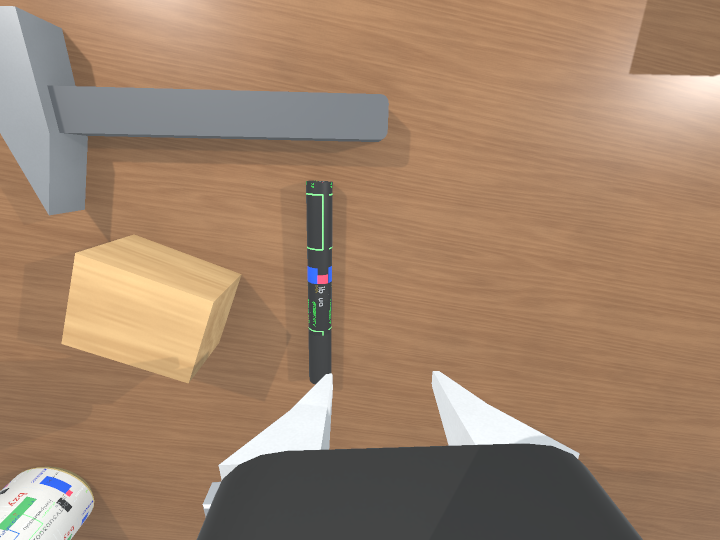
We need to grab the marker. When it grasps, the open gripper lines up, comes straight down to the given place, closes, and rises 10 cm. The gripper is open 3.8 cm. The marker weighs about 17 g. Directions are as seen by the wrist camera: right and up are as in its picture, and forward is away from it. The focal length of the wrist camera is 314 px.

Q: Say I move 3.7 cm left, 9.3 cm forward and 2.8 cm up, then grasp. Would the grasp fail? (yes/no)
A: no

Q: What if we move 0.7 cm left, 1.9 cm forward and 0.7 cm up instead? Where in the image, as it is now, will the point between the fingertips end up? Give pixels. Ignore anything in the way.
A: (363, 349)

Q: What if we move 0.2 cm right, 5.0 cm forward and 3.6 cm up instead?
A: (380, 279)

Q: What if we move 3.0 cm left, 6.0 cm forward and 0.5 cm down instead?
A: (322, 350)

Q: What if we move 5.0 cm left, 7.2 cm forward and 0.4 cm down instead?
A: (292, 344)
